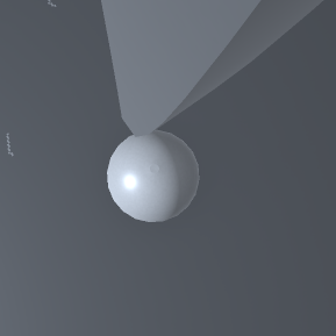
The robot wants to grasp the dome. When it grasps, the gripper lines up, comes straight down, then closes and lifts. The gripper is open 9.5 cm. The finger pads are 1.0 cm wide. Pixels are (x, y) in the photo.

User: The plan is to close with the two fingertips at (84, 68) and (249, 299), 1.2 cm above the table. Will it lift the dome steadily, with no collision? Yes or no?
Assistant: No
